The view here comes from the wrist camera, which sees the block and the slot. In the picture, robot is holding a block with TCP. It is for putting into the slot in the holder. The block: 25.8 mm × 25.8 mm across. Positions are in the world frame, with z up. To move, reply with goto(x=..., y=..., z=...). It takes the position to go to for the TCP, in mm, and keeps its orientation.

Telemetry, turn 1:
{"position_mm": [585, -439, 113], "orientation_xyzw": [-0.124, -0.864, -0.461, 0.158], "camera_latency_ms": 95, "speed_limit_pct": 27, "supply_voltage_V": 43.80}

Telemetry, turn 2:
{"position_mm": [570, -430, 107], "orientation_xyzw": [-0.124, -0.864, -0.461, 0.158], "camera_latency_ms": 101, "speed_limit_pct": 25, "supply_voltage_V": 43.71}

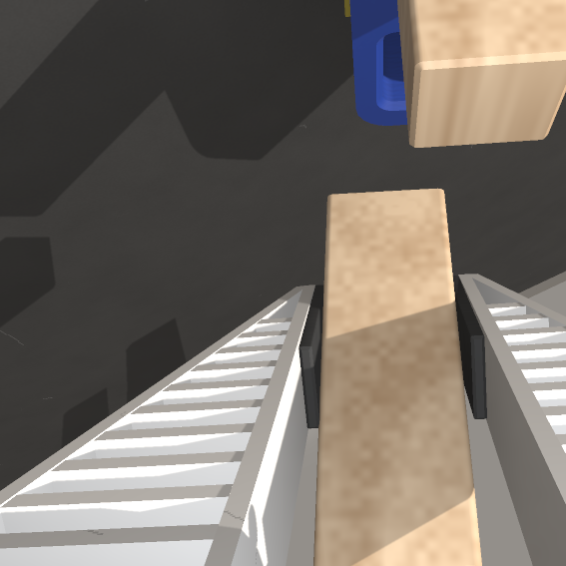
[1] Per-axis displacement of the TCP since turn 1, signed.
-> [-15, 9, -6]

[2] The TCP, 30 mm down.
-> goto(x=570, y=-430, z=77)

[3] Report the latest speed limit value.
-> 25%
